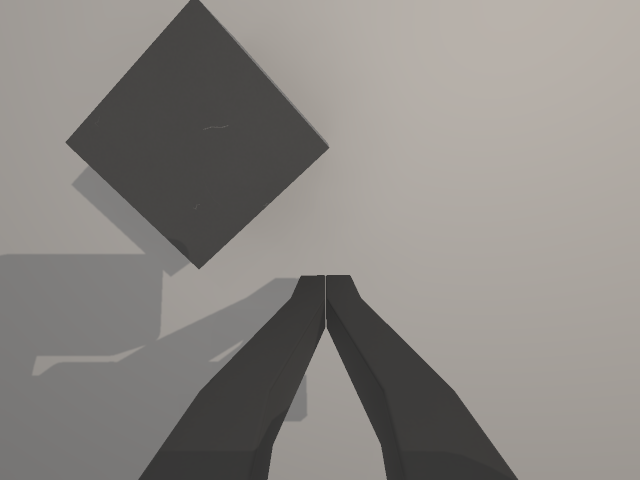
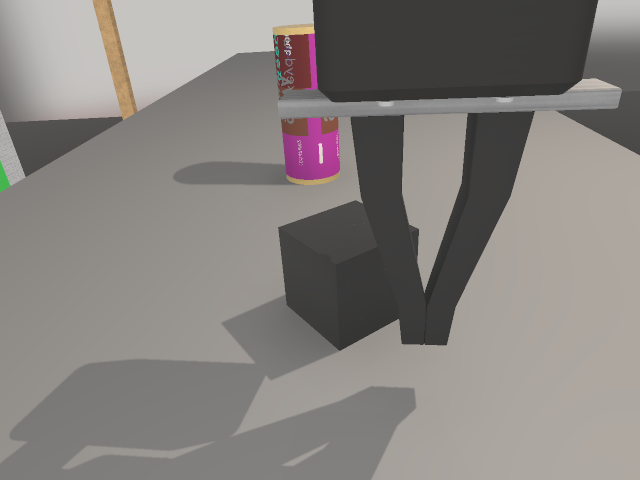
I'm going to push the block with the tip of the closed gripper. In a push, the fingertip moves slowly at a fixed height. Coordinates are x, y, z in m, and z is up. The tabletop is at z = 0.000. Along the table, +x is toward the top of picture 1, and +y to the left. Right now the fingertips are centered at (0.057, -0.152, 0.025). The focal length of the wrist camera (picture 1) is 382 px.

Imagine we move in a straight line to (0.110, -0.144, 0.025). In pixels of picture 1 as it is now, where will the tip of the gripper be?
(301, 143)

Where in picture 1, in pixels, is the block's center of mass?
(220, 142)

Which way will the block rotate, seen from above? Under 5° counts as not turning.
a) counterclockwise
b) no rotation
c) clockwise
a

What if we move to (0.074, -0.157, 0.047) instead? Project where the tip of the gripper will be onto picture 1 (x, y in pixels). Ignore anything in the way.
(343, 265)
